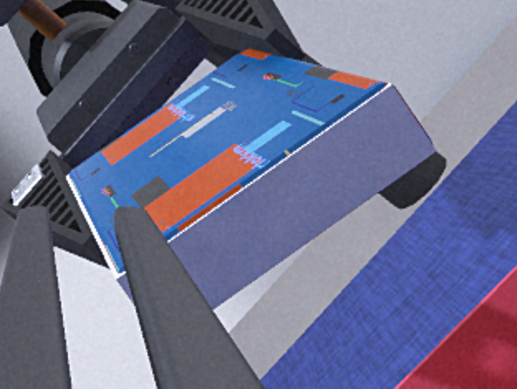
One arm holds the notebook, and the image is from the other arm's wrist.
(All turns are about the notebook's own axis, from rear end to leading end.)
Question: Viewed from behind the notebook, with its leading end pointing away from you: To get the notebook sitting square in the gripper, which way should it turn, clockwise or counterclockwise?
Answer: clockwise
